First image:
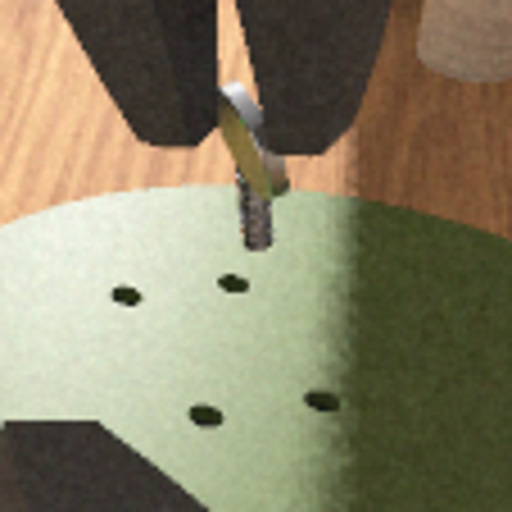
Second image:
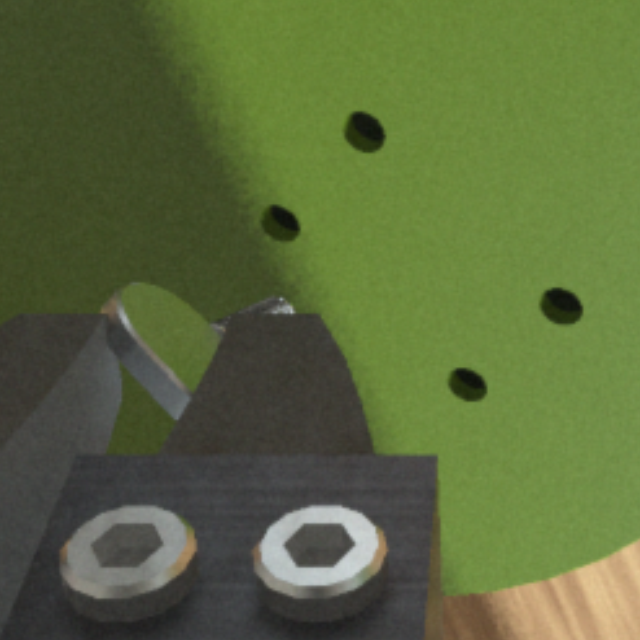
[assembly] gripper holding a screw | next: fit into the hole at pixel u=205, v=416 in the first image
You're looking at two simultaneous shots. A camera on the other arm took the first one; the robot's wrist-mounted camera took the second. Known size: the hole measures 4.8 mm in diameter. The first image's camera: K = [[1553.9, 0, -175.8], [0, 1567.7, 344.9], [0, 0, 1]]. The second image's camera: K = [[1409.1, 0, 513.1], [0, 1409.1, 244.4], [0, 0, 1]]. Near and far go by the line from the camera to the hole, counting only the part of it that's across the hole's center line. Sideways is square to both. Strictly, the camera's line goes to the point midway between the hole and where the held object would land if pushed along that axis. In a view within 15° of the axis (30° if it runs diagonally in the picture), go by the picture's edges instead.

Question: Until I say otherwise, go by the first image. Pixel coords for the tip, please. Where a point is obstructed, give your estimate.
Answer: [257, 239]

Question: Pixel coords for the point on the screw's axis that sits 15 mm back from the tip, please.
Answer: [251, 161]

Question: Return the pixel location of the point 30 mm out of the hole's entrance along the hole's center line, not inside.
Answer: [251, 221]

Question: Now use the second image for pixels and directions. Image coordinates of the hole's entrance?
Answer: [363, 132]

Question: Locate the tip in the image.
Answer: [276, 317]

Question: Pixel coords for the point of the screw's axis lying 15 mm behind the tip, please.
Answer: [206, 351]

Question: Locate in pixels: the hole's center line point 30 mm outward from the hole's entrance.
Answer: [227, 294]

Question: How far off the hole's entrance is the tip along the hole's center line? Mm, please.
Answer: 23.8 mm

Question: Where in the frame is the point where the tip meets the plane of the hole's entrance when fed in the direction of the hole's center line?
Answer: [375, 188]

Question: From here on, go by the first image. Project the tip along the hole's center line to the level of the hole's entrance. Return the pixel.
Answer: [221, 389]

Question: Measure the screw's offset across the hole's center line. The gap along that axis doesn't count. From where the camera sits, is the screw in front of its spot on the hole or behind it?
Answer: behind

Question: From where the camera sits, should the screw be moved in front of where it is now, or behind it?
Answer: in front

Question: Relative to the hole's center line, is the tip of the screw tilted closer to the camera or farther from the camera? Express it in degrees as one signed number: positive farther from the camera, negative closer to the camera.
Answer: 23

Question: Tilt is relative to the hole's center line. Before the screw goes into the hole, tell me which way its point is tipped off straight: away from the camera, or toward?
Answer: Away

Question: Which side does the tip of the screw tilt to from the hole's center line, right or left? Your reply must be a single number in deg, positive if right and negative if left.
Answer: 11

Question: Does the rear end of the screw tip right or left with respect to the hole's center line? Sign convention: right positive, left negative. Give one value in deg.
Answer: -11

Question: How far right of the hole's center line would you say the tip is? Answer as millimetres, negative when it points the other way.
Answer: 1.2

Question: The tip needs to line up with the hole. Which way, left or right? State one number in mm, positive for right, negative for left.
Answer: -1.2

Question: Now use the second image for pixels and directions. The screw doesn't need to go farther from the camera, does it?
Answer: No, it doesn't.

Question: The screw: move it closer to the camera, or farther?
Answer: Closer
